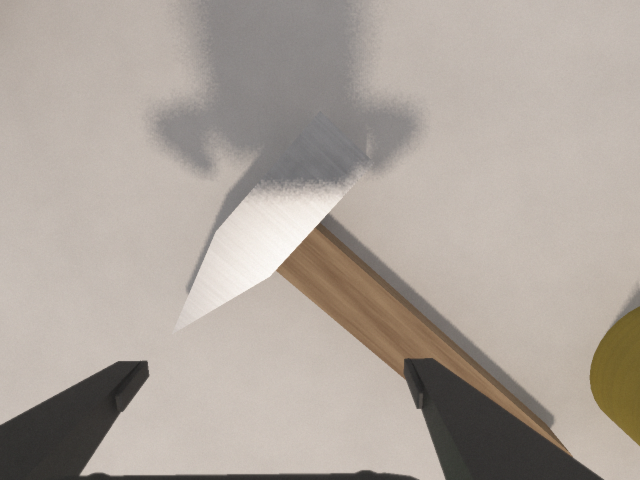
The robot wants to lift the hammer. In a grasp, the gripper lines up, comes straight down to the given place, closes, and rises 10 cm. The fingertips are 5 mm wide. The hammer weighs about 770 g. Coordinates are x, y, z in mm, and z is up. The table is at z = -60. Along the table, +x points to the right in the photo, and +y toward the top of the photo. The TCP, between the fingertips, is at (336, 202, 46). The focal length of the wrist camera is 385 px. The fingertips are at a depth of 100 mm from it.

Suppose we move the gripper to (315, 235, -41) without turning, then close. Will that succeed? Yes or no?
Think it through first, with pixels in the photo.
Open fingertips: (176, 196) and (320, 195)
Their height above the table: 19 mm
Way in: a finger hits the hammer at (321, 203).
Answer: No
